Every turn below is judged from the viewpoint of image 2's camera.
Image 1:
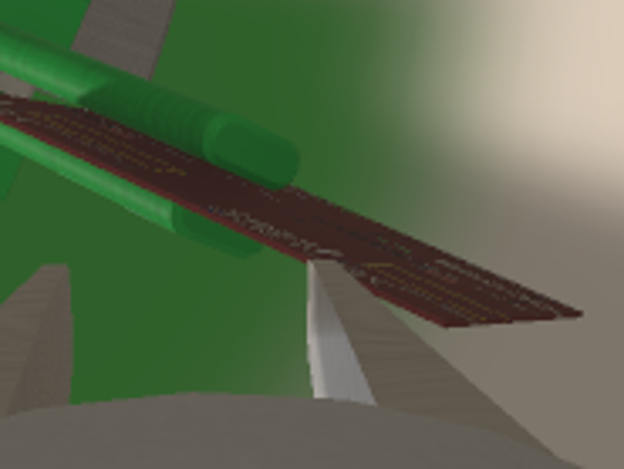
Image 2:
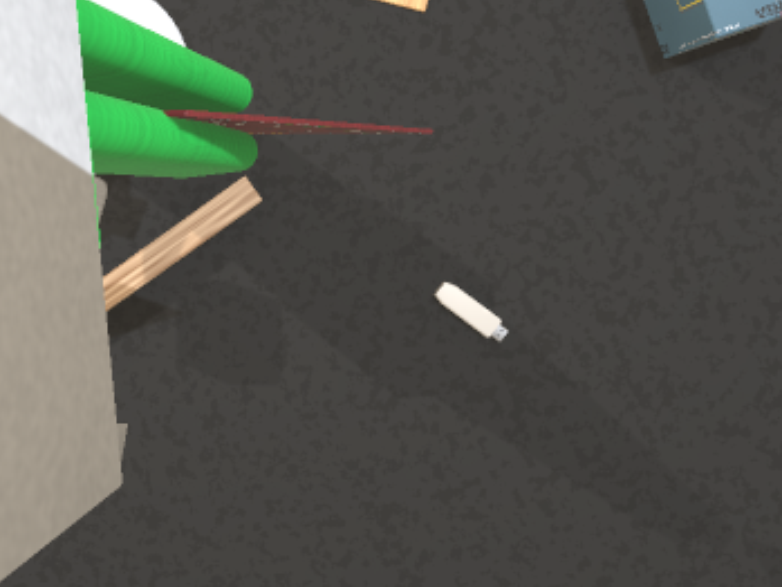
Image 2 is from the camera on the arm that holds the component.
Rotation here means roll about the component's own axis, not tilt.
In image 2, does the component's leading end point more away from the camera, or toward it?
Away
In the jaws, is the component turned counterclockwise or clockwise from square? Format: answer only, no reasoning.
Clockwise
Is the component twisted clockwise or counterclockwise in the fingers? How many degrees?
Clockwise, 8°
